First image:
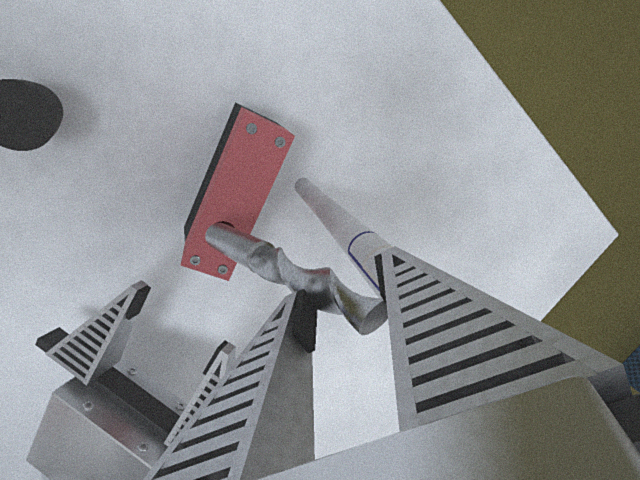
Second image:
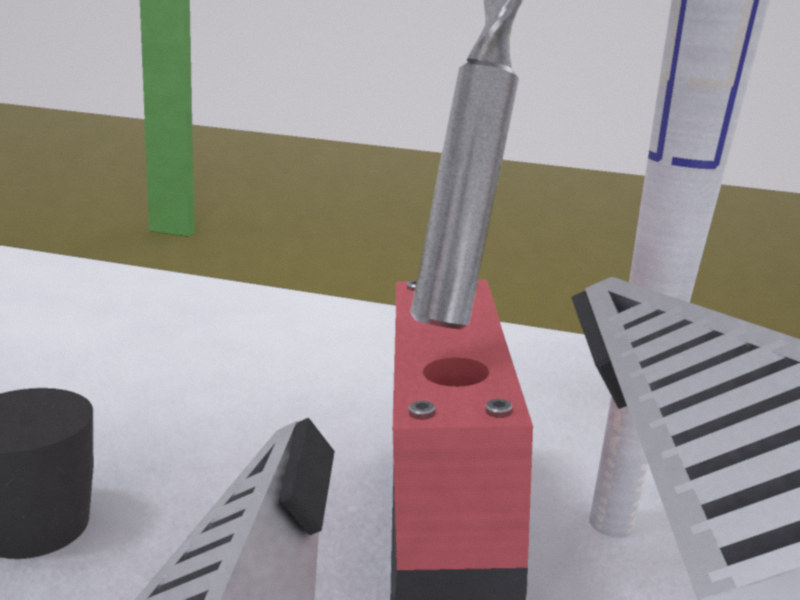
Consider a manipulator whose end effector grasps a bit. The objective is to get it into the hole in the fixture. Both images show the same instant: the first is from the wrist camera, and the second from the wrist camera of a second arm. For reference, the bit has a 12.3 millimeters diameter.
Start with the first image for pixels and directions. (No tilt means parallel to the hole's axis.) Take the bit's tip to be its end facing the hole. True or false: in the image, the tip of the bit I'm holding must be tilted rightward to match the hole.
True
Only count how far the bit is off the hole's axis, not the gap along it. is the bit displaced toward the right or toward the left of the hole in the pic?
toward the left
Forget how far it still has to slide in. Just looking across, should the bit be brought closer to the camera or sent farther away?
farther away
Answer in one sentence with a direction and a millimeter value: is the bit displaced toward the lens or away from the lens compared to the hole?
It is displaced 3 mm toward the lens.
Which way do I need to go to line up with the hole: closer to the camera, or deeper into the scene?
Deeper into the scene.
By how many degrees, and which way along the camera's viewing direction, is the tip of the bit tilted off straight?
11° away from the camera
